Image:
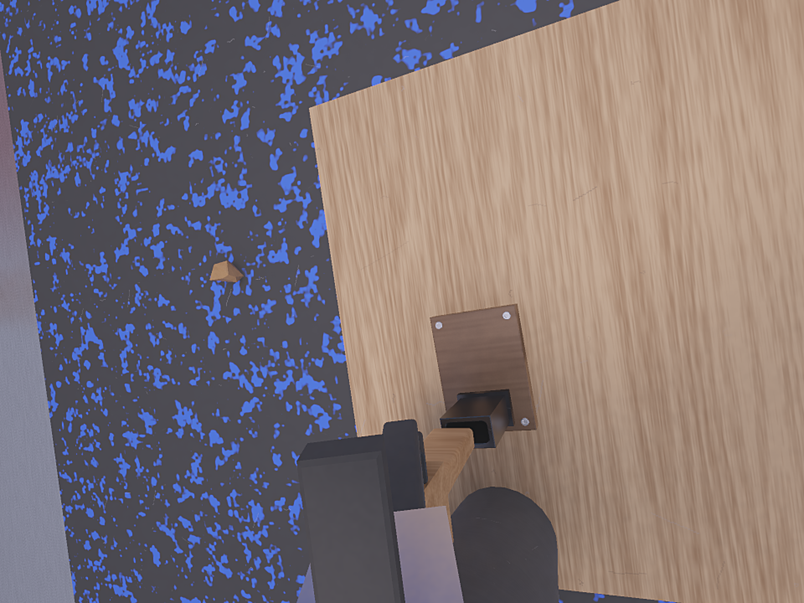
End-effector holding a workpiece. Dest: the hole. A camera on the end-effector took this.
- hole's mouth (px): (466, 433)
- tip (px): (452, 438)
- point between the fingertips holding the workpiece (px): (409, 500)
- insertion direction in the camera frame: [0.38, -0.07, 0.92]
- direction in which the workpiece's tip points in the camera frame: [0.35, -0.07, 0.93]
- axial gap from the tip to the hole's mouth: 4.0 mm
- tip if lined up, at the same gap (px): (464, 435)
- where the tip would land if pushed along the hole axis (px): (455, 436)
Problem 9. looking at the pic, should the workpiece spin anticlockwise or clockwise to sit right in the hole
anticlockwise
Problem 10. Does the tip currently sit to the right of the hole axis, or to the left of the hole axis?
left
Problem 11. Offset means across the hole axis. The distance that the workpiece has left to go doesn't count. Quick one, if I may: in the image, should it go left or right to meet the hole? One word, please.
right
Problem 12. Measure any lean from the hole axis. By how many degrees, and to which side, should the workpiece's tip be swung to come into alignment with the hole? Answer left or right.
2 degrees, right
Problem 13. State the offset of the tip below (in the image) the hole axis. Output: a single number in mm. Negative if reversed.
2.5
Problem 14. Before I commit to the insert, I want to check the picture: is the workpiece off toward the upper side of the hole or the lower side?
It's off toward the lower side in the picture.
